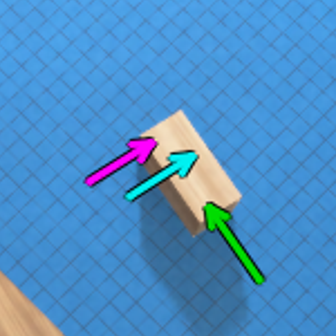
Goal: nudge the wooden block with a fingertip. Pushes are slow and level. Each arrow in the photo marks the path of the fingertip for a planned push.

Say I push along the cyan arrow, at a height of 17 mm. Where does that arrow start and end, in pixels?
From (128, 196) to (192, 156)

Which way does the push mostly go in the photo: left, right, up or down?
right

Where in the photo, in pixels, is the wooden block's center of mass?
(187, 174)

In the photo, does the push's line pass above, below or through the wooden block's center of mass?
Above it

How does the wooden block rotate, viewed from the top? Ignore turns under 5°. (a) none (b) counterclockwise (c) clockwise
c
